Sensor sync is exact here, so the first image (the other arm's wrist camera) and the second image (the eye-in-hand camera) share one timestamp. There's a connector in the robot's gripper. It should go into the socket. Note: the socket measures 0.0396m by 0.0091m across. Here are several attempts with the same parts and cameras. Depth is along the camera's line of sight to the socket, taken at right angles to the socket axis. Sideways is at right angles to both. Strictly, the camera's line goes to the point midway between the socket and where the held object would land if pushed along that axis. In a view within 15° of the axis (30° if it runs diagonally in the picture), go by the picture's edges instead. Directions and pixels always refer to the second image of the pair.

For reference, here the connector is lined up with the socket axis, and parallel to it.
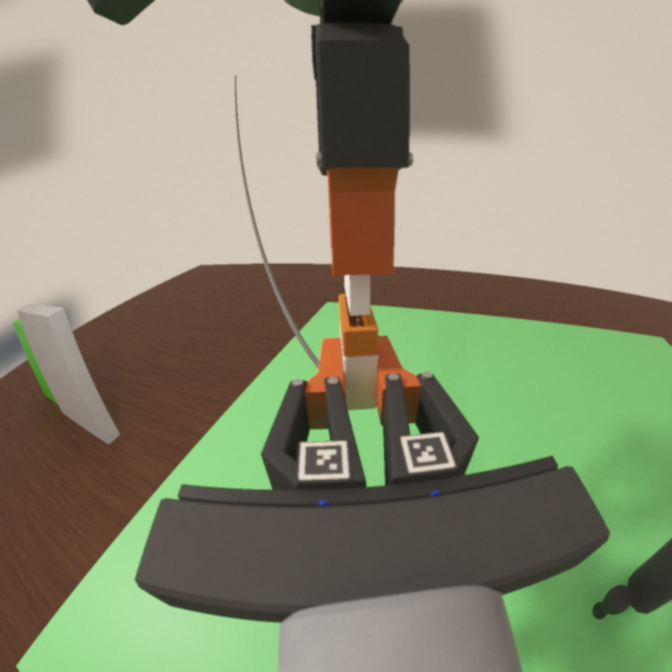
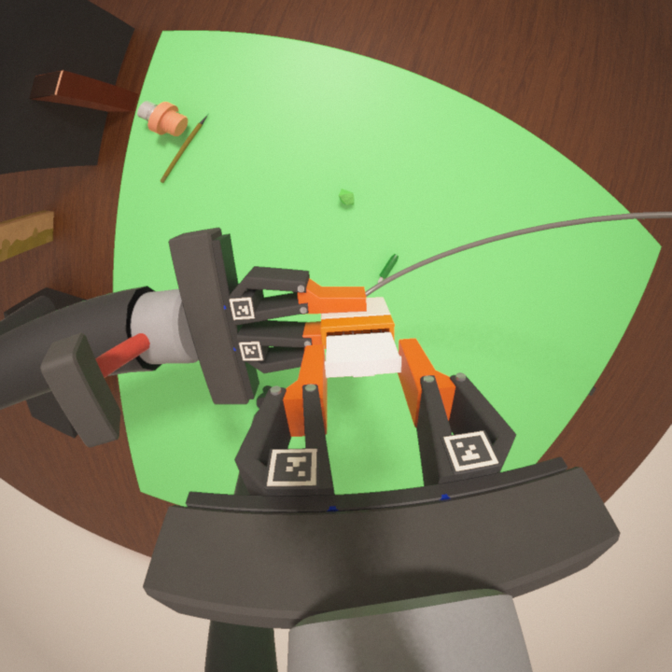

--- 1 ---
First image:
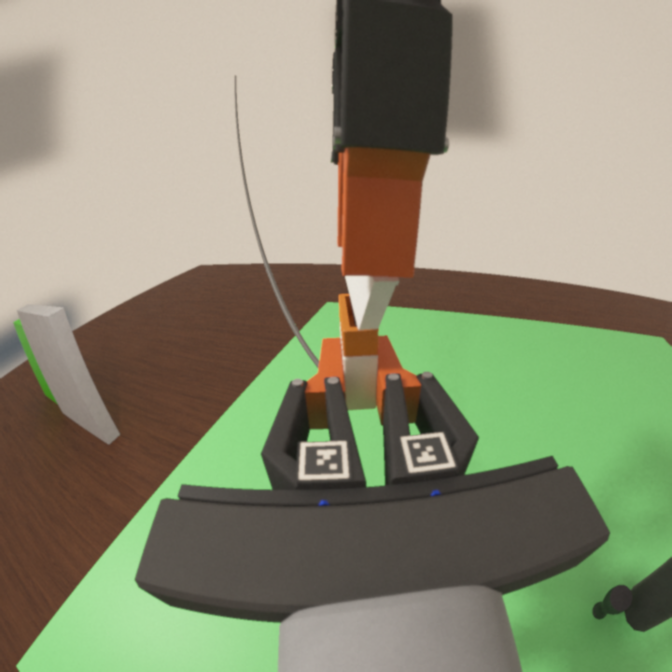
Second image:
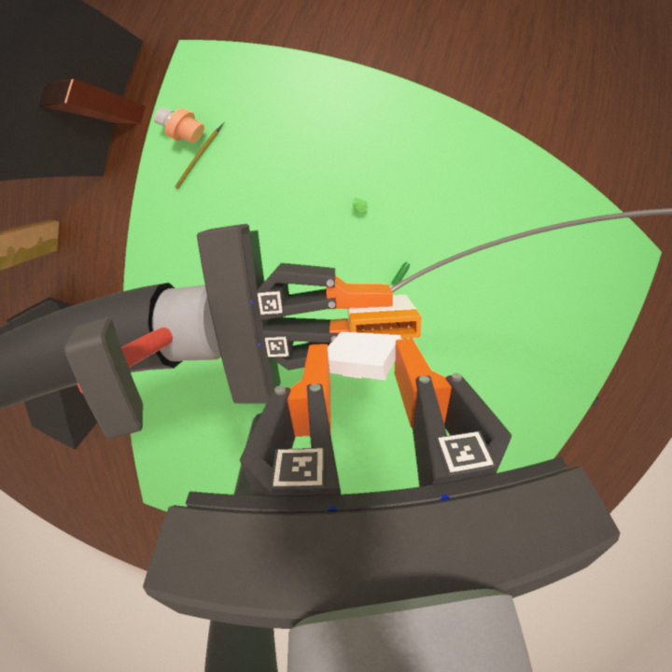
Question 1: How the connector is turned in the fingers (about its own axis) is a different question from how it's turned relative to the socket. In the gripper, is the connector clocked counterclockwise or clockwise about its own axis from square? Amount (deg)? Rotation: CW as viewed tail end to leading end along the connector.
counterclockwise, 11 degrees
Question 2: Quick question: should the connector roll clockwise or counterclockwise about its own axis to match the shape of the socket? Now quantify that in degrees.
clockwise, 9 degrees
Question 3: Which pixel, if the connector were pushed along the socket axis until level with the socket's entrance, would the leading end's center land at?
[368, 330]

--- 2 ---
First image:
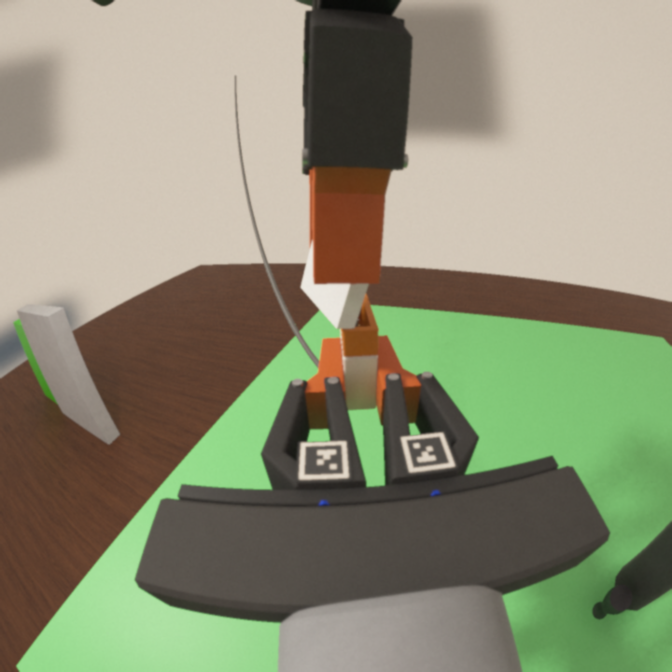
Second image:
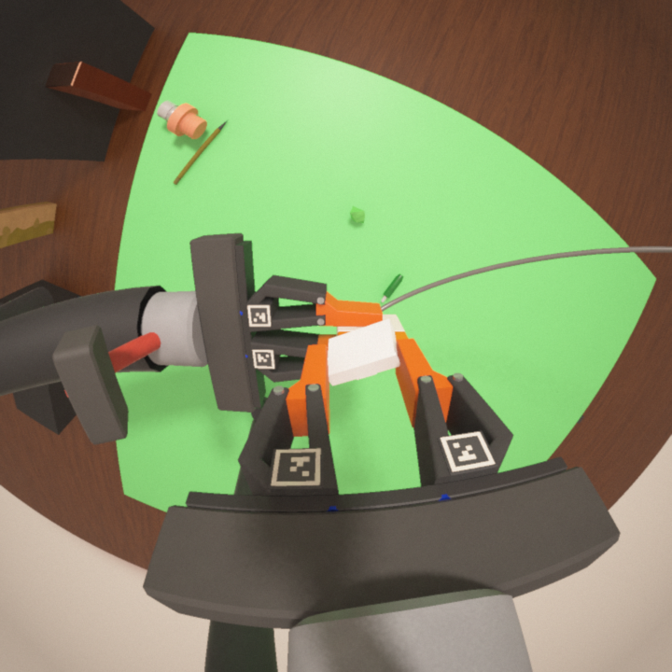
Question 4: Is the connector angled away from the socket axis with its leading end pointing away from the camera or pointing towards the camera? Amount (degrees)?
towards, 16 degrees
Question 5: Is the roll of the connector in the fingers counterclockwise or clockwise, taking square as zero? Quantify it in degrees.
counterclockwise, 23 degrees
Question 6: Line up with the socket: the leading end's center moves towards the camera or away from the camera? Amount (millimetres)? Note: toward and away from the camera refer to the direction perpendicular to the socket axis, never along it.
away, 16.9 mm
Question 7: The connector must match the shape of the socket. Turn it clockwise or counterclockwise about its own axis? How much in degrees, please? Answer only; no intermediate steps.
clockwise, 26 degrees
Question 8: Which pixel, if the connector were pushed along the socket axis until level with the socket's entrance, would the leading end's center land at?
[360, 329]
